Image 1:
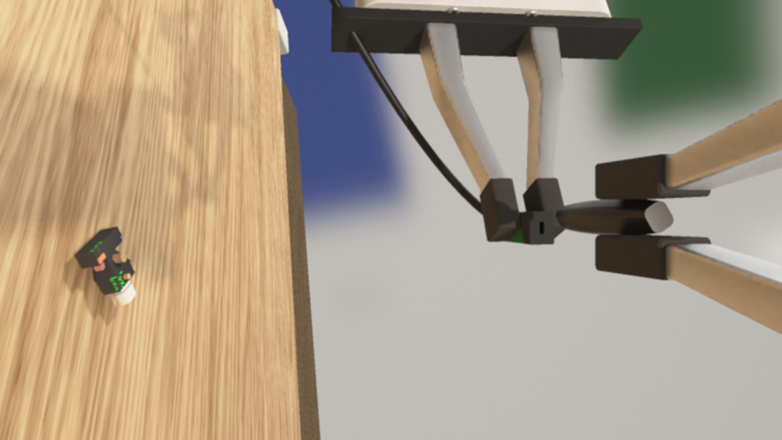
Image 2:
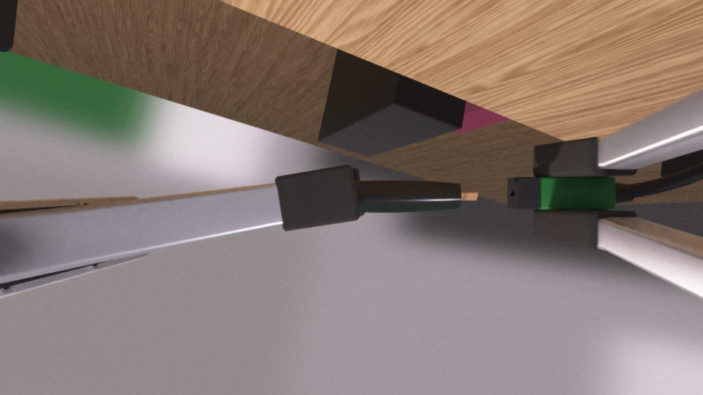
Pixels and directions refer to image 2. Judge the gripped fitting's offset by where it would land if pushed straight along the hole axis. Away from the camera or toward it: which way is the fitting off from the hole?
toward

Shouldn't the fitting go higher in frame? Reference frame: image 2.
Yes

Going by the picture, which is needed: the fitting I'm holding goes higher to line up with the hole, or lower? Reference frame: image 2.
higher

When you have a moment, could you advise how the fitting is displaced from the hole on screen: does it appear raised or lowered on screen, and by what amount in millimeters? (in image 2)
Lowered, 0.8 mm
